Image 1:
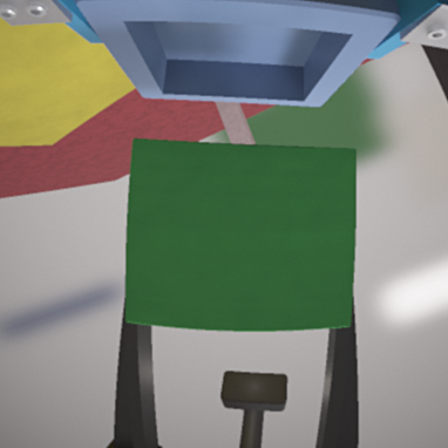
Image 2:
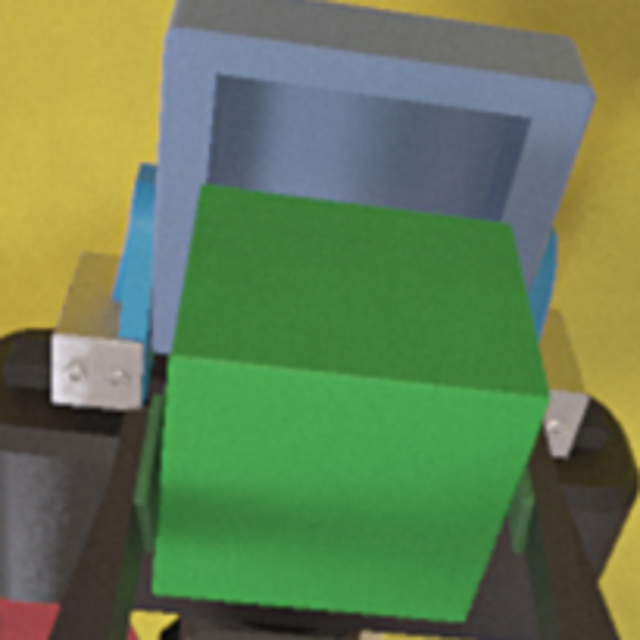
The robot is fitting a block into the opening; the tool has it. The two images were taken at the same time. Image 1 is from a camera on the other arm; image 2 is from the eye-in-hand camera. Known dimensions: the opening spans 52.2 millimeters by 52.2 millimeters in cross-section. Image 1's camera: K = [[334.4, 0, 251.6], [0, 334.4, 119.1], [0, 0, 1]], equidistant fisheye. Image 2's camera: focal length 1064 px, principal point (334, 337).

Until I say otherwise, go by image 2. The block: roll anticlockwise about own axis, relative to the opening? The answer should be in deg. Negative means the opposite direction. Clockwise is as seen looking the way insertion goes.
0
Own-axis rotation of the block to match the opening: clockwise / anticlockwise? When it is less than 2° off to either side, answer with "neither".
neither
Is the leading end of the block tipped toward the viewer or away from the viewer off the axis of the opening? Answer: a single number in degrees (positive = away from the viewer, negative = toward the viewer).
0
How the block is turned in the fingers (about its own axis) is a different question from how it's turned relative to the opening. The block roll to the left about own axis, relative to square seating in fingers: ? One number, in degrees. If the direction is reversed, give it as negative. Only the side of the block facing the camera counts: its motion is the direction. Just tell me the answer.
-9
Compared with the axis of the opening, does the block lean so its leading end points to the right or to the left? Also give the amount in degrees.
0°
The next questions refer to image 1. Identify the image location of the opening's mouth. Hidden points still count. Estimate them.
(235, 69)
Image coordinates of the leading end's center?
(241, 158)
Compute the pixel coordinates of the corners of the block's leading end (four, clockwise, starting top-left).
(132, 137), (356, 148), (306, 169), (170, 162)
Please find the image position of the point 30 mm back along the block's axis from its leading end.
(237, 270)
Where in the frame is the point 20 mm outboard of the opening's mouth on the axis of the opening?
(231, 138)
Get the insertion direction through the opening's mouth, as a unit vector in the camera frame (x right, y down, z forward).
[0.03, -0.97, 0.25]
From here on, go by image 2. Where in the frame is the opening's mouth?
(350, 227)
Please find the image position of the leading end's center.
(334, 322)
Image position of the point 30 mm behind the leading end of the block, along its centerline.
(334, 459)
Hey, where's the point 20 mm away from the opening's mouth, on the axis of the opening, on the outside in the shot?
(352, 297)
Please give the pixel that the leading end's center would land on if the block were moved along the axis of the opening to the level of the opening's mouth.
(334, 231)
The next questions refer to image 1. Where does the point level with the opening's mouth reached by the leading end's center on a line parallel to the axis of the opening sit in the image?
(245, 68)
